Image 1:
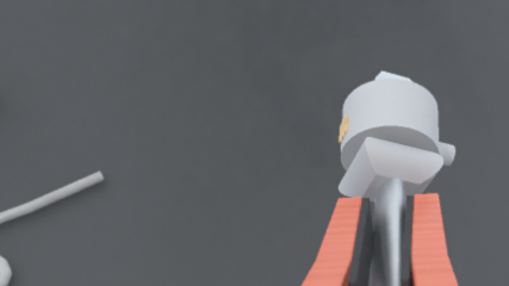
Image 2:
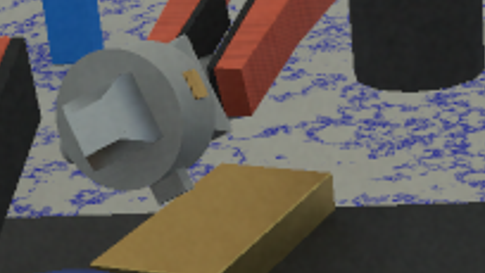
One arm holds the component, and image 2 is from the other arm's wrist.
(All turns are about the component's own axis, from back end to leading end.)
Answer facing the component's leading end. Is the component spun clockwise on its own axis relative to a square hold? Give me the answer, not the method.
No

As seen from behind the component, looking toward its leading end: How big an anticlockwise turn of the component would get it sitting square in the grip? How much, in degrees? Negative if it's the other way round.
26.7

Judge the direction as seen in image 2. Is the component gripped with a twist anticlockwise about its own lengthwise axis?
Yes
